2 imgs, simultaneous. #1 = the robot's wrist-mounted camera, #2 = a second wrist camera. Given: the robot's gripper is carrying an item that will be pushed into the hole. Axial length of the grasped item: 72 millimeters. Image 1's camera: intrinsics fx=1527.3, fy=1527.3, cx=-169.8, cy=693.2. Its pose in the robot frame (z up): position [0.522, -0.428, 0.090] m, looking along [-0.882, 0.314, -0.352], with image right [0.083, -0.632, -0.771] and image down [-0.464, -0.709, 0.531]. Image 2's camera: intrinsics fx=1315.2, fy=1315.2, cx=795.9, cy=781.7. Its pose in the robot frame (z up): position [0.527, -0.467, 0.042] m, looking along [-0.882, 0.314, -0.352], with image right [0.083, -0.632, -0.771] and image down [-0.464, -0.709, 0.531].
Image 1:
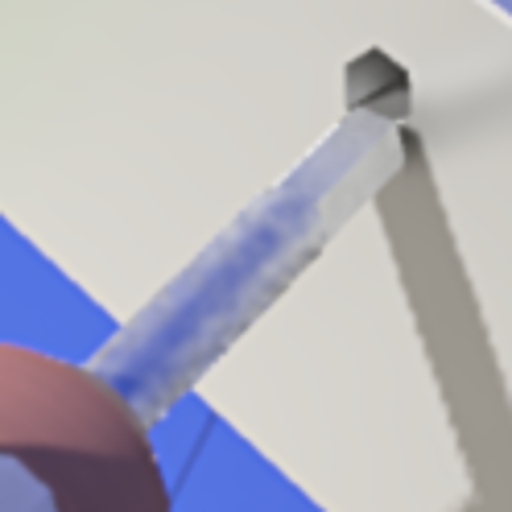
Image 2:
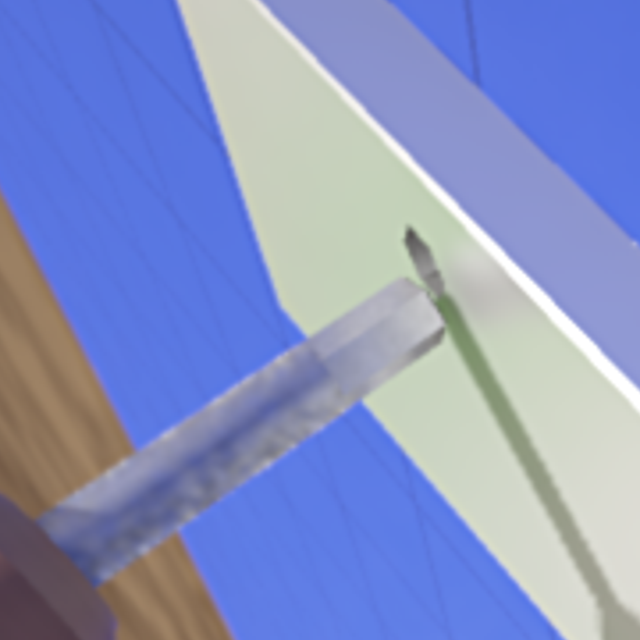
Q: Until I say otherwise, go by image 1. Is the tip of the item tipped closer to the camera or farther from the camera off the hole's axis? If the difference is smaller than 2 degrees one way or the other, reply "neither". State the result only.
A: Farther
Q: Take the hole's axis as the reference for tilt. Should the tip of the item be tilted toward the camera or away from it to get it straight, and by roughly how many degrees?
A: Toward the camera, 3°
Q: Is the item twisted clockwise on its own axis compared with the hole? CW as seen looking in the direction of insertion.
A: No
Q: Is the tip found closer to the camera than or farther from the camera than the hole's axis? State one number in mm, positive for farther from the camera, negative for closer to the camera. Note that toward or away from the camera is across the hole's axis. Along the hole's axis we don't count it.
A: +1
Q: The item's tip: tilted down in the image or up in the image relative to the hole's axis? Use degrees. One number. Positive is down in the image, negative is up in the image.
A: -10
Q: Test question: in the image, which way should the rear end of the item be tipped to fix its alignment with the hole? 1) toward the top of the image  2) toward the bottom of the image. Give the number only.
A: 1
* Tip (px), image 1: [370, 142]
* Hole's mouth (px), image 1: [376, 91]
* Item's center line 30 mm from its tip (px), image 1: [98, 415]
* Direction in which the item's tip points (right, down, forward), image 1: [0.65, -0.66, 0.38]
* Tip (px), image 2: [425, 307]
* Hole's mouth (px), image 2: [424, 263]
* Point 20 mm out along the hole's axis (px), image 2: [172, 376]
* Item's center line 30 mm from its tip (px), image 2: [82, 542]
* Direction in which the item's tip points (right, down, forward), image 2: [0.65, -0.66, 0.38]
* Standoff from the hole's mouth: 1 mm
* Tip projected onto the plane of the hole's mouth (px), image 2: [442, 299]
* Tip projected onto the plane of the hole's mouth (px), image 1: [385, 133]
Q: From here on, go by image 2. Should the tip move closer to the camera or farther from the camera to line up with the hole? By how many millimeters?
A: 0 mm
